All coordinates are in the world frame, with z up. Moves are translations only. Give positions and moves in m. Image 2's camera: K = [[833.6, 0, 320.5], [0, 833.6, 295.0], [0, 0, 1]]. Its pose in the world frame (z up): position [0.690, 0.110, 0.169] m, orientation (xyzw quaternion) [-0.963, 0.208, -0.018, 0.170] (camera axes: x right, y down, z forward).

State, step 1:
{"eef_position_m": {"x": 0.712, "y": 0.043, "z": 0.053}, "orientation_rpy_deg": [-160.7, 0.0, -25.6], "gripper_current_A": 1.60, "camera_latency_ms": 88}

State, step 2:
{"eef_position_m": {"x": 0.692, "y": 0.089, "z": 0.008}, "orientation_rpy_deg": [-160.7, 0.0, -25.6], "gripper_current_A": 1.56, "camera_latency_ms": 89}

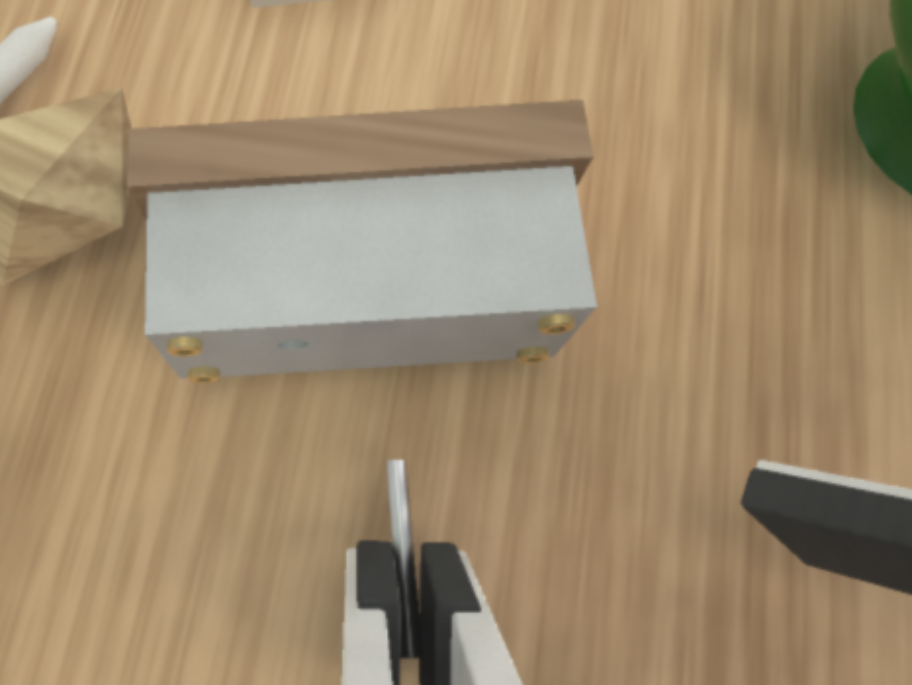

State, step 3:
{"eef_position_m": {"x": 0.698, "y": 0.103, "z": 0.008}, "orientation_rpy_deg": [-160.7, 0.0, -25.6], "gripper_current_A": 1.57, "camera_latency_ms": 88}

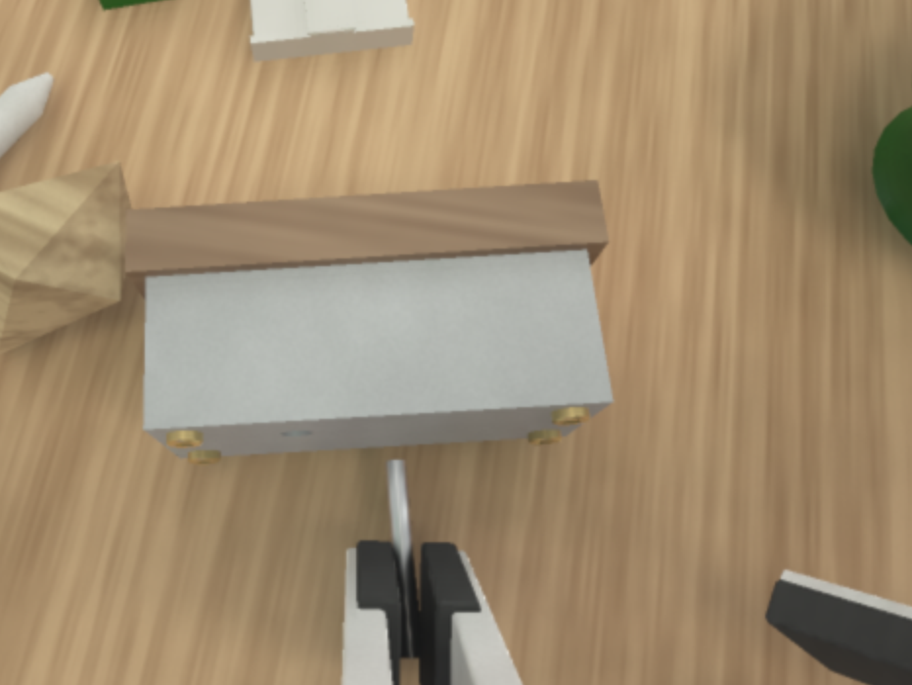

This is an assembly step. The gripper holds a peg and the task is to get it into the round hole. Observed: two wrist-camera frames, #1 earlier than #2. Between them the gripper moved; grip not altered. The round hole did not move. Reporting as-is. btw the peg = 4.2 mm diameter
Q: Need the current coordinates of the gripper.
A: {"x": 0.698, "y": 0.103, "z": 0.008}
